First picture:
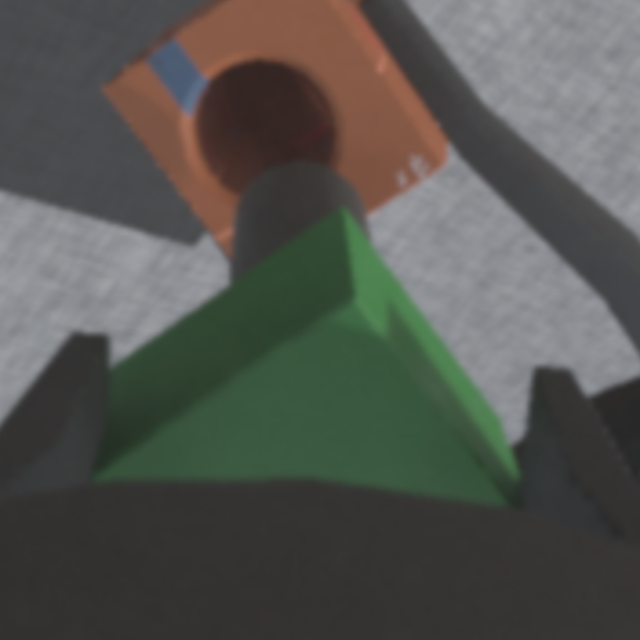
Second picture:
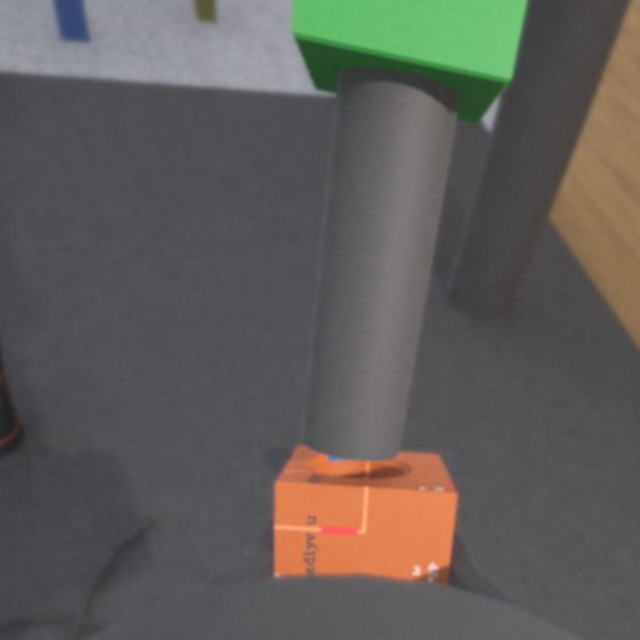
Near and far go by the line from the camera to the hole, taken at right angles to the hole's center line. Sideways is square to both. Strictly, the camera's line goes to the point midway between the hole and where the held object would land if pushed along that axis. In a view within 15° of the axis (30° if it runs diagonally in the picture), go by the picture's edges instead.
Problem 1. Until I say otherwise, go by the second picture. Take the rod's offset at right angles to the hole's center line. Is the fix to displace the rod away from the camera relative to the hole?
Yes
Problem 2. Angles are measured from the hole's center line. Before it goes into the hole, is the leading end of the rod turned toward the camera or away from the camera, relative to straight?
away
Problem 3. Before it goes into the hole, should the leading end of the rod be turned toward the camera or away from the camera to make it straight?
toward
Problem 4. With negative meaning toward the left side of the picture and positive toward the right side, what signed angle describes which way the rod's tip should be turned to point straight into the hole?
+5°
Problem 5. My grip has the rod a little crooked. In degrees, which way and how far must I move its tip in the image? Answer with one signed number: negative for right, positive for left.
-5°
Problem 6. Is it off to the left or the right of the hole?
left
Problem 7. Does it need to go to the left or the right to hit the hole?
right
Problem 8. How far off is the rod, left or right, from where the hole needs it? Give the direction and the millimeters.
2.3 mm left
